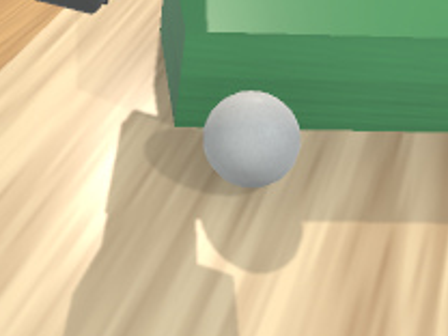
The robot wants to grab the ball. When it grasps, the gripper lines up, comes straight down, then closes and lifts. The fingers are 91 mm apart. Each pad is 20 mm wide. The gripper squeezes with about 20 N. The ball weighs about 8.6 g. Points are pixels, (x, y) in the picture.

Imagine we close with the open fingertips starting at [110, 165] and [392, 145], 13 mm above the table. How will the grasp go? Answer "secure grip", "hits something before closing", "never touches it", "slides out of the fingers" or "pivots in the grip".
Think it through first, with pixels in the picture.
Way in: clear.
The fingers overlap it by 17 mm from their tips.
Width at the pads: 29 mm
Once gripped, the pads press on it head-on.
Weight: about 8.6 g
Center of mass: [251, 139], 6 mm horizontally from the middle of where it's gripped
The pads can hold that.
Answer: secure grip
